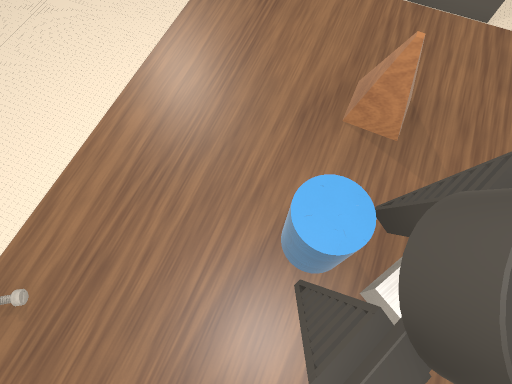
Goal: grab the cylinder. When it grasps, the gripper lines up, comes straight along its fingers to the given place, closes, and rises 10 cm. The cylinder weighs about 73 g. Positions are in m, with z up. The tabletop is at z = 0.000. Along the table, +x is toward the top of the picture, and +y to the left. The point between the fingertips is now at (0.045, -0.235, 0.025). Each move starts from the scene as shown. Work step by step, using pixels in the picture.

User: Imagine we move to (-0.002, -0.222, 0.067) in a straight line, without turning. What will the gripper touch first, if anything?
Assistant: Path of the gripper's tip: (345, 255) to (355, 350)
Height above the table: 0.025 m to 0.067 m
Nothing is in the way.
Answer: Nothing

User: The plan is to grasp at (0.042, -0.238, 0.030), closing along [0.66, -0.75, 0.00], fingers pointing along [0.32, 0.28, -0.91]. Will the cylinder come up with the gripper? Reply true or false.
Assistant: Open fingertips: (316, 295) and (387, 223)
Their height above the table: 0.030 m
Way in: clear.
The fingers overlap it by 0.013 m from their tips.
They meet a corner or a slope.
That's too steep for friction to hold.
Answer: false

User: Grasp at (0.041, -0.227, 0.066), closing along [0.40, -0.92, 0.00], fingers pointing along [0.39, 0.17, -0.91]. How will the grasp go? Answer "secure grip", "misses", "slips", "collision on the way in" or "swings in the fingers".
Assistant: Open fingertips: (294, 270) and (409, 218)
Their height above the table: 0.066 m
Way in: clear.
Between the pads: nothing. They close 0.008 m short of it.
Answer: misses
